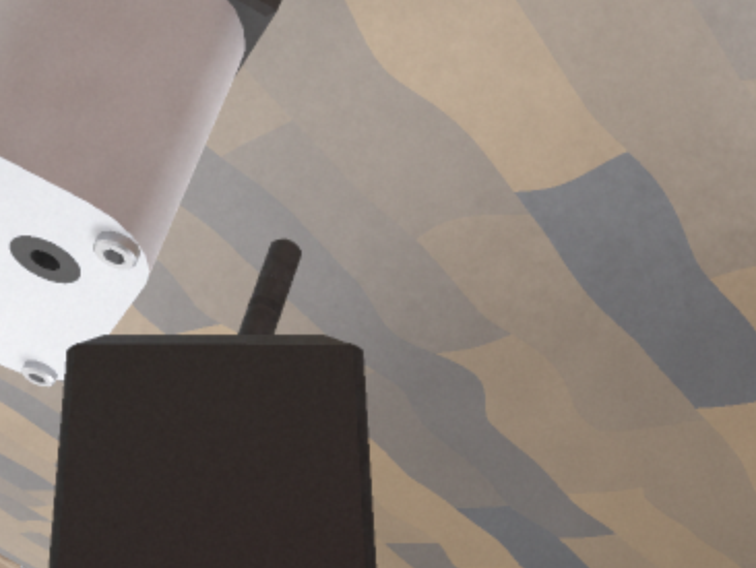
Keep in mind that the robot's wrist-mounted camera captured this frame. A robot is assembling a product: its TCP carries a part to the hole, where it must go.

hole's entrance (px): (45, 260)
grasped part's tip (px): (287, 246)
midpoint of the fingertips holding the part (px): (216, 407)
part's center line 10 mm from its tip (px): (259, 324)
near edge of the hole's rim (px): (47, 252)
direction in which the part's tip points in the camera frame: [0.31, -0.86, 0.41]
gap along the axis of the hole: 3 mm
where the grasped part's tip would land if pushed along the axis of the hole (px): (296, 221)

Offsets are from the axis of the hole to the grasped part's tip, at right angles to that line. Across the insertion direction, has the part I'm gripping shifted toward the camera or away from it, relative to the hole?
It has shifted toward the camera.

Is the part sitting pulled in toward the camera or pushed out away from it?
Pulled in toward the camera, 31 mm.
